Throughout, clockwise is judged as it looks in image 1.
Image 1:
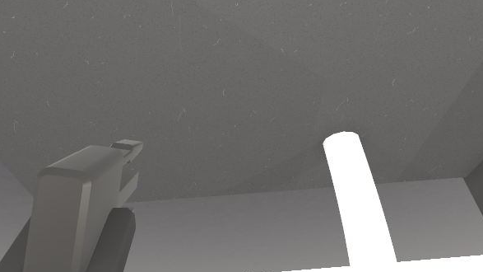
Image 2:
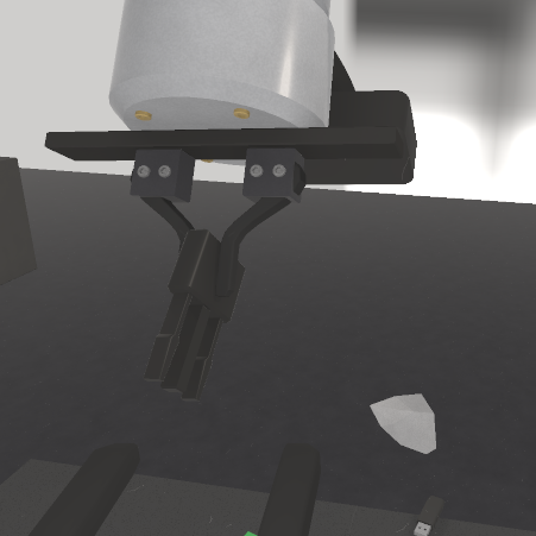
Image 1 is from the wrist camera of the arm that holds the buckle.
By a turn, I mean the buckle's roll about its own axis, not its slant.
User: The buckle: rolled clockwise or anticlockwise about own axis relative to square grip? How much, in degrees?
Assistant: clockwise, 8°
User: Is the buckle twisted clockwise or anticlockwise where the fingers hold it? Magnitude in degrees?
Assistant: clockwise, 8°
